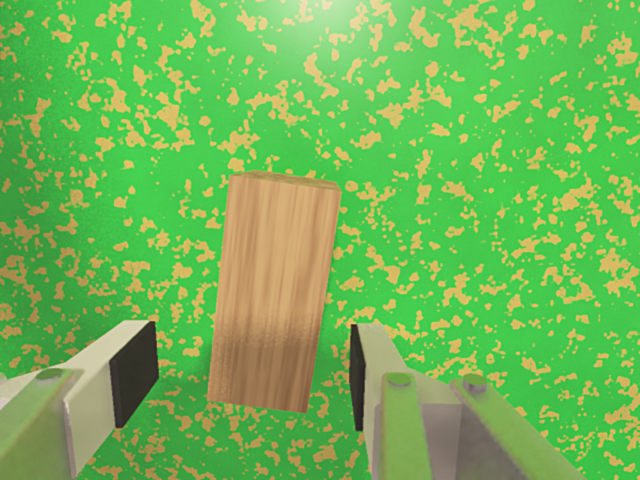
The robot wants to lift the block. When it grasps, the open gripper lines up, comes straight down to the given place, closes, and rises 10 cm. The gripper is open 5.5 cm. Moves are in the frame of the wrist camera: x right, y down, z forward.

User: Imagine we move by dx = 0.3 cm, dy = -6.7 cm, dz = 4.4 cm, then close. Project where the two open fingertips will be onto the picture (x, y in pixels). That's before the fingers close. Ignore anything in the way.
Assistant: (210, 150) and (349, 152)

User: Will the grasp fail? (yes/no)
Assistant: yes
